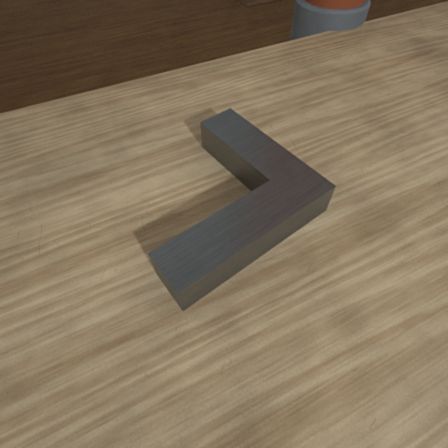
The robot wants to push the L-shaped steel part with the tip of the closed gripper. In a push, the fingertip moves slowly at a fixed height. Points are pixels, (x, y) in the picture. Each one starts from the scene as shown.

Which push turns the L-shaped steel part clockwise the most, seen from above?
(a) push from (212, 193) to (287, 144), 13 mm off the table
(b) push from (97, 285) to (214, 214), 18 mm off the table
(a)

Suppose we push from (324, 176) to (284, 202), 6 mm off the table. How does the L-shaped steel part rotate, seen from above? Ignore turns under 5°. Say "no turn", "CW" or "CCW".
CW

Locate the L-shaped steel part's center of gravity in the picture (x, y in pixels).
(247, 195)

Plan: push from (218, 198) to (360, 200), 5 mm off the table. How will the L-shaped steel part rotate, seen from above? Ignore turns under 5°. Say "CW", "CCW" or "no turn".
CW

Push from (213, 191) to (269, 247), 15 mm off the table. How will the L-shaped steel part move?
It slides, and turns counterclockwise by about 20° (seen from above).

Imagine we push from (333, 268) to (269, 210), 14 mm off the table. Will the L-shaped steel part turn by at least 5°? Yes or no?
No

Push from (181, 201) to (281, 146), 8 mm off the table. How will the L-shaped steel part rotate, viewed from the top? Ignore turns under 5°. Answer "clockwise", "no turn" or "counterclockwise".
clockwise

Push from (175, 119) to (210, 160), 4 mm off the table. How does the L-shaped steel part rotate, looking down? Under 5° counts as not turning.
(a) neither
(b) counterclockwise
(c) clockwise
a

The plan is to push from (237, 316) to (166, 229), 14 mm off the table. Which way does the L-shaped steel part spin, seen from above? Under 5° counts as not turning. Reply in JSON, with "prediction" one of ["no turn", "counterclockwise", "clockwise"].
{"prediction": "clockwise"}

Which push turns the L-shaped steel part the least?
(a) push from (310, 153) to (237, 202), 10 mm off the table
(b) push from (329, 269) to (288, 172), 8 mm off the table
(a)

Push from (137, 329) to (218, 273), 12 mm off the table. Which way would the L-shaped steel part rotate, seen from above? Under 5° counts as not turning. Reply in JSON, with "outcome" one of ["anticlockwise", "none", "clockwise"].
{"outcome": "anticlockwise"}

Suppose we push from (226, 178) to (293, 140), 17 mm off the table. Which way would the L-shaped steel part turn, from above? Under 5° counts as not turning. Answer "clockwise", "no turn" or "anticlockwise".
clockwise

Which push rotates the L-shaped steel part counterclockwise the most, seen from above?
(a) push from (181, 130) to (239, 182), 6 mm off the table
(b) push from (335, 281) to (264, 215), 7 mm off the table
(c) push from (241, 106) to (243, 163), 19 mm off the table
(c)
